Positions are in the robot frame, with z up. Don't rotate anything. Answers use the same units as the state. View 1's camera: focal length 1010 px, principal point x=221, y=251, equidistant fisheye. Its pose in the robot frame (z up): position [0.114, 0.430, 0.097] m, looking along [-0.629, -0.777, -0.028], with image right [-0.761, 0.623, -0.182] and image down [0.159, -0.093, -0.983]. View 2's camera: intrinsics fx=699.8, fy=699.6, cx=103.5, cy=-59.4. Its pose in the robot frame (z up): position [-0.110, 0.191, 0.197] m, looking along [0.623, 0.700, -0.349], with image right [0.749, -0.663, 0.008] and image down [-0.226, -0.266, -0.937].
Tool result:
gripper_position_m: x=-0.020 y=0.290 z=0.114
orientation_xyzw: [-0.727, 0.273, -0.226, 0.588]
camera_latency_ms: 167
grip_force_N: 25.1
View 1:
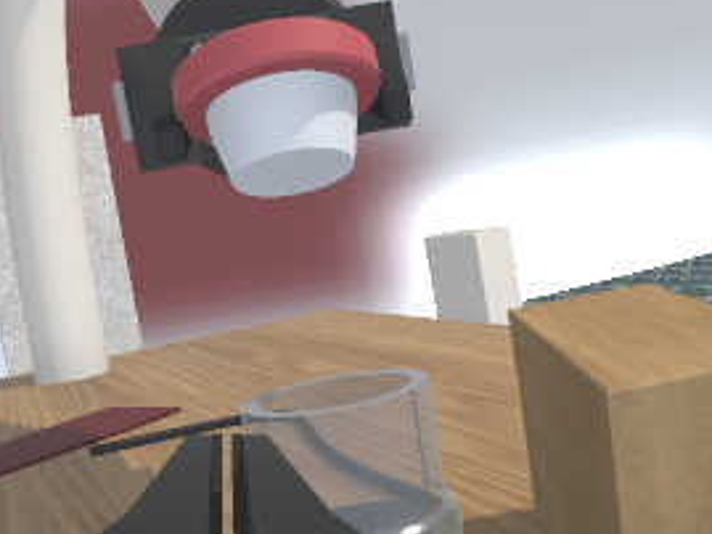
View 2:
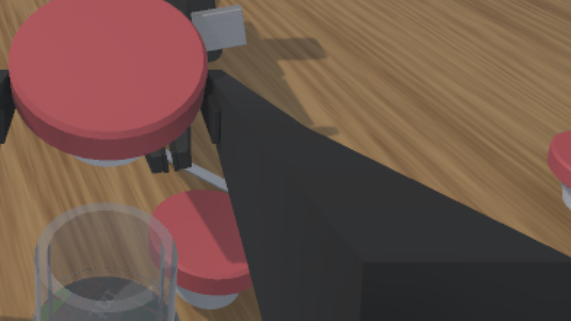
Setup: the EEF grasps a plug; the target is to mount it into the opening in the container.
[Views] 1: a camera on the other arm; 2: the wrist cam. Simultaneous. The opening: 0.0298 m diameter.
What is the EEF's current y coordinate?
0.290
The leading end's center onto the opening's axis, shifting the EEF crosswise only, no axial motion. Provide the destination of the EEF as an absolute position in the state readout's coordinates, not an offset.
x=-0.017 y=0.293 z=0.114
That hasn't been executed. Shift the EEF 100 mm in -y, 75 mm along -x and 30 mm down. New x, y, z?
x=-0.095 y=0.190 z=0.084
